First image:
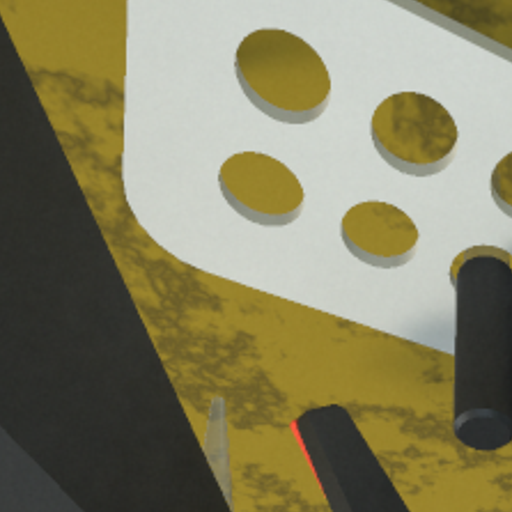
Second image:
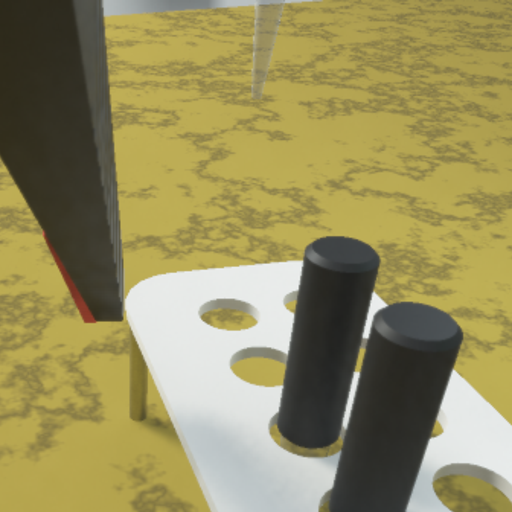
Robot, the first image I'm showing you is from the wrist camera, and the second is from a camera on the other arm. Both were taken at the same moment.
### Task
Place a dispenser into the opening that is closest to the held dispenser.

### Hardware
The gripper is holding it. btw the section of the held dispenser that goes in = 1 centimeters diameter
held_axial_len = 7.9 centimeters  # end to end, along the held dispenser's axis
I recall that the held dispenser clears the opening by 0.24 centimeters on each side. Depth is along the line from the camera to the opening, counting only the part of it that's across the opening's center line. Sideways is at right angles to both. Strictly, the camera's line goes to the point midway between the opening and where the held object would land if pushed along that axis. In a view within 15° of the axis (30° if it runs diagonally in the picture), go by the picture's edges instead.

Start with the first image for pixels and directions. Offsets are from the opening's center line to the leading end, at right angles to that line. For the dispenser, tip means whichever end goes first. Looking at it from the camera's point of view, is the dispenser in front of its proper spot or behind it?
front
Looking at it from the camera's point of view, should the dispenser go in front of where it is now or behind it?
behind
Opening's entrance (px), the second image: (229, 313)
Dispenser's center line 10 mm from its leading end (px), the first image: (216, 453)
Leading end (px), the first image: (218, 400)
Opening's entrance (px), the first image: (262, 190)
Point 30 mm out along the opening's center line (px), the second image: (241, 192)
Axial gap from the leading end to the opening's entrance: 48.5 mm
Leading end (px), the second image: (256, 97)
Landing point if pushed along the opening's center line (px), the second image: (234, 305)
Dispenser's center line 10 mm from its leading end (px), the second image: (263, 44)
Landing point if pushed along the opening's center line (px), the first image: (244, 171)
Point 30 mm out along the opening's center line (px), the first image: (248, 325)
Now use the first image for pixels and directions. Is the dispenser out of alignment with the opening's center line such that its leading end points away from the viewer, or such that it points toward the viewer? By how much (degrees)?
Away, 1°
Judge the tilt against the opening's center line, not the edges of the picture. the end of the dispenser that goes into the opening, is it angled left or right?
left
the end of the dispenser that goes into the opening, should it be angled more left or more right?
right
